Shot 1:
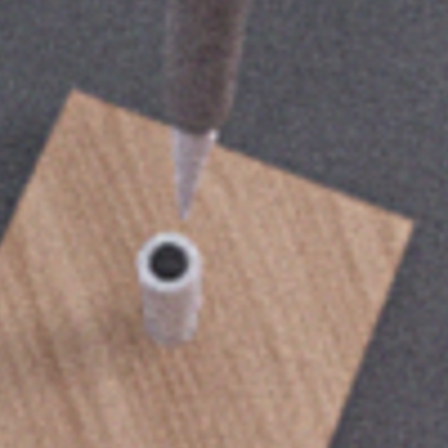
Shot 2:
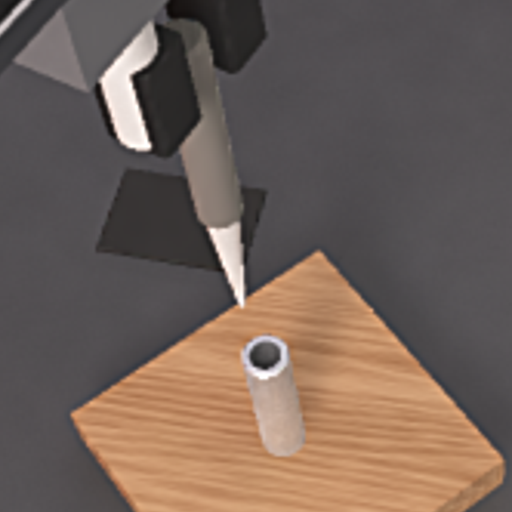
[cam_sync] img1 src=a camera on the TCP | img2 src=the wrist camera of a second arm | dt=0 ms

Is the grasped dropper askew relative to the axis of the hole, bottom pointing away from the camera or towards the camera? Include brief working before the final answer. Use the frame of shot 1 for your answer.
If it were straight, the grasped dropper would be seen about 18° from end-on
It's seen about 21° from end-on
Its back end leans 21 - 18 = 3° away from the camera, so its bottom points towards the camera
Answer: towards

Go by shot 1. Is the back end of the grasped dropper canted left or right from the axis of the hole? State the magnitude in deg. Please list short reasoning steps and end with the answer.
Bottom at (183, 216)
50 mm back along its center line: (201, 58)
If it were straight, that would be at (181, 78)
The difference has a component of 20.2 px right
At about 8.85 px/mm, that's 20.2 / 8.85 = 2.3 mm
Its back end leans asin(2.3 / 50) = 3° that way, so its bottom points left
Answer: right, 3°
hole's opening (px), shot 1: (168, 262)
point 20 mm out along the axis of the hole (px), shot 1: (166, 225)
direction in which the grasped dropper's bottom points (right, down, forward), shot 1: [-0.07, 0.29, 0.95]
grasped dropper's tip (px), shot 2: (242, 303)
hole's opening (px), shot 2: (265, 355)
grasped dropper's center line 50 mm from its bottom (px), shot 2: (211, 175)
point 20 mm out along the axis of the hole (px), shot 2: (254, 308)
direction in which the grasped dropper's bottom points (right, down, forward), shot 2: [0.02, 0.50, 0.87]
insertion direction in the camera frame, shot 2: [0.04, 0.55, 0.83]
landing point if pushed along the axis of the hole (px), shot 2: (257, 363)
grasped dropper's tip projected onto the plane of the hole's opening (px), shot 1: (183, 264)

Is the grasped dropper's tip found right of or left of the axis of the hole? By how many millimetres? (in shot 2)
left, 2.1 mm

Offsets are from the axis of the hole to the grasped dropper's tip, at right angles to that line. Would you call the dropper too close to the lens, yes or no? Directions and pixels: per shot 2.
Yes

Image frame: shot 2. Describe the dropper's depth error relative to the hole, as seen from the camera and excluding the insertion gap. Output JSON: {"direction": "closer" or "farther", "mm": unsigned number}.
{"direction": "closer", "mm": 1.5}
